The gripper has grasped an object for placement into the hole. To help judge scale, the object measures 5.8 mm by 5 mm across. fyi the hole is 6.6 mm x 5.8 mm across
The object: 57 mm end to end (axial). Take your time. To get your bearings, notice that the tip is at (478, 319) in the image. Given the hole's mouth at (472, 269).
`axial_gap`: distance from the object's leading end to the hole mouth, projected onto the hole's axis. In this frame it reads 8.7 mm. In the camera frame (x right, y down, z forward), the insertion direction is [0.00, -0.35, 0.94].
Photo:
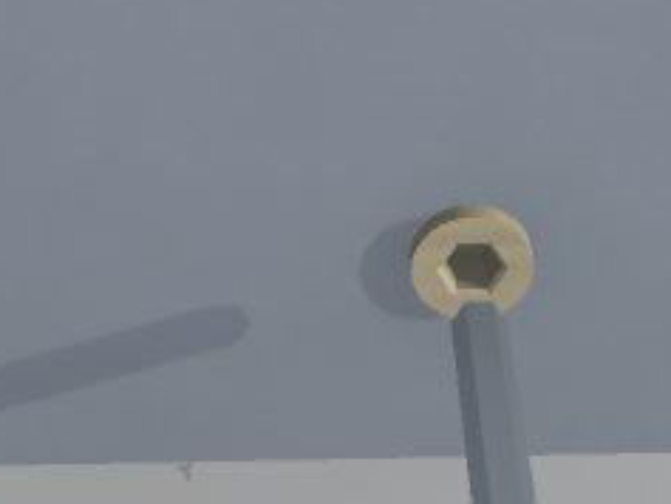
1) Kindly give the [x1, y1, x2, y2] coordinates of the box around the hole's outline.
[443, 246, 501, 291]
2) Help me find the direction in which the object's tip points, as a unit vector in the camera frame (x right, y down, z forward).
[0.00, -0.35, 0.94]
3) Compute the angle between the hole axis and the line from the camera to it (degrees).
37 degrees
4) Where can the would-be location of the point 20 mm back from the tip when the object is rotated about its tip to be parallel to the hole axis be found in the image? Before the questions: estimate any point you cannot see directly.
(498, 460)
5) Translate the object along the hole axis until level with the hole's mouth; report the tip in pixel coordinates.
(470, 268)
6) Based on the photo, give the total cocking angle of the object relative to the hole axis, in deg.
0 degrees
